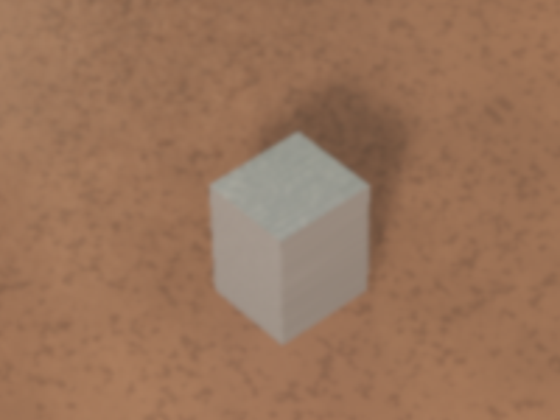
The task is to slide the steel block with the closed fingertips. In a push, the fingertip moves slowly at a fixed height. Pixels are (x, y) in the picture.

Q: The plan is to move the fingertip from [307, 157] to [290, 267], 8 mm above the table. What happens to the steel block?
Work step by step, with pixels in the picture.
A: In the picture, it goes mostly down.
The center of mass is at [290, 238]. Projected to the push's height, it's at [290, 268].
The push's line passes through the center of mass.
Pushing down, through the center of mass, slides it with almost no turn.
Answer: It slides along with almost no turn.
